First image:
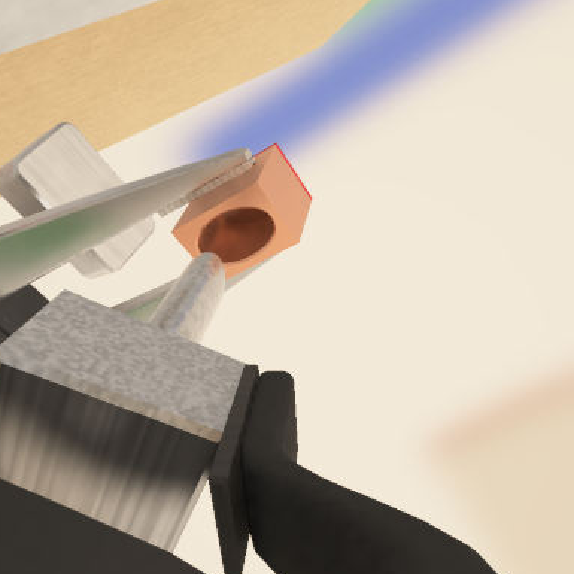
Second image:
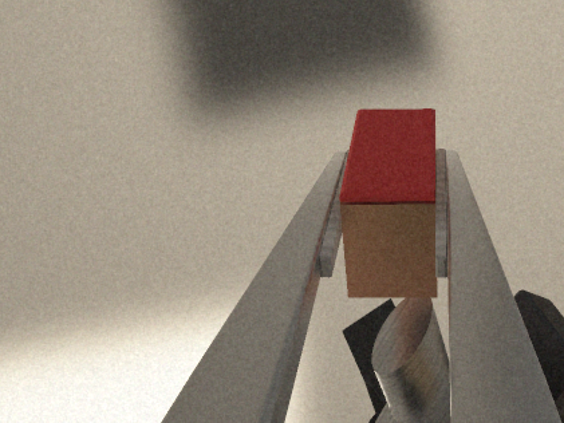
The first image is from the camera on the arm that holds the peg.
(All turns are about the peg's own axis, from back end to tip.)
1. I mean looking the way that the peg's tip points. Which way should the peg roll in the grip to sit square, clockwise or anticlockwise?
anticlockwise
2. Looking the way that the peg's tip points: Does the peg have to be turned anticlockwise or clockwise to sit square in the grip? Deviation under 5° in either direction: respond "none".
anticlockwise
